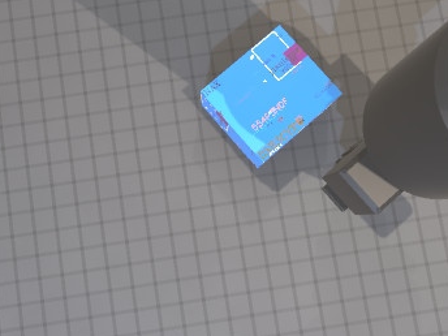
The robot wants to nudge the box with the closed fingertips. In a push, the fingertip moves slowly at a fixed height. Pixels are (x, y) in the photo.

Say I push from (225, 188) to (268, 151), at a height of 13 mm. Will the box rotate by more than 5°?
Yes
